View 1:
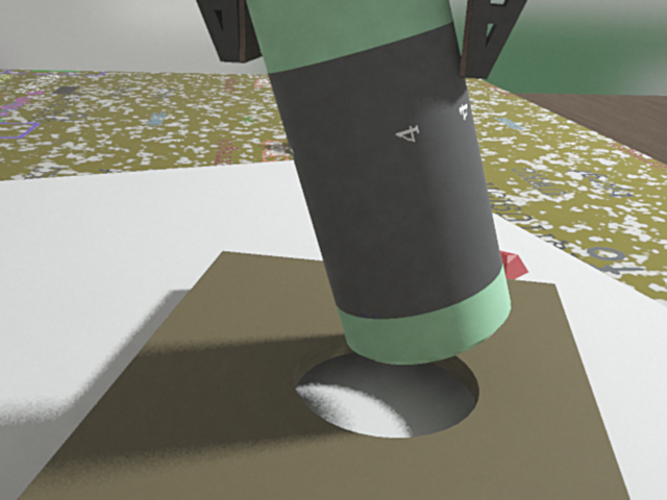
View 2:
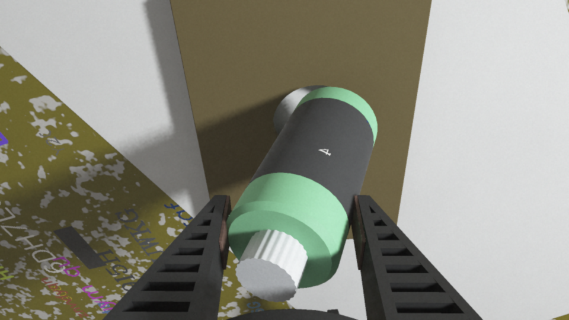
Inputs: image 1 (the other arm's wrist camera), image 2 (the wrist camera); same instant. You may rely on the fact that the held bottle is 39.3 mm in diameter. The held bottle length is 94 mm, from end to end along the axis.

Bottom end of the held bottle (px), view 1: (427, 324)
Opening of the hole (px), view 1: (386, 378)
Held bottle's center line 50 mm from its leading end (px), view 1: (376, 119)
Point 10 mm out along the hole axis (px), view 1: (389, 341)
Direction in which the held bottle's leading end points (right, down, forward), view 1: [0.26, 0.91, 0.32]
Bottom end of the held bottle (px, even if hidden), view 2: (335, 123)
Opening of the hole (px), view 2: (316, 124)
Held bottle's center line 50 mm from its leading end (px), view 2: (305, 190)
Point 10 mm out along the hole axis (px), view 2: (317, 135)
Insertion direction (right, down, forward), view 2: [0.01, -0.60, 0.80]
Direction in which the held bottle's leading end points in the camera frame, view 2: [0.32, -0.57, 0.76]
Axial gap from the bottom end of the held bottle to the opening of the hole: 11.5 mm
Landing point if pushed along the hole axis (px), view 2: (333, 110)
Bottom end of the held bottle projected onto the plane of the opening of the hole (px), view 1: (423, 365)
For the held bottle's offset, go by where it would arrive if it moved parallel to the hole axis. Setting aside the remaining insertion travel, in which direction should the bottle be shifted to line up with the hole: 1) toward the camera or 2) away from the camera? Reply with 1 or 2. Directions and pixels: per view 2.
2
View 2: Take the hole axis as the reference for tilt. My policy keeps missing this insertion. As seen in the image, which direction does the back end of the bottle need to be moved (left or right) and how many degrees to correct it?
Right, 18 degrees
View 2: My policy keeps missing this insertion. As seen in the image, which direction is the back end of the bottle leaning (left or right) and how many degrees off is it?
Left, 18 degrees
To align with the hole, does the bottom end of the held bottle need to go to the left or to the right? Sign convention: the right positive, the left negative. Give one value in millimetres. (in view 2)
-9.3
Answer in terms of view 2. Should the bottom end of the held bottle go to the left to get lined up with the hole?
Yes
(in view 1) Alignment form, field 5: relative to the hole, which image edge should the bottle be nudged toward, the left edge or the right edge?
Left edge
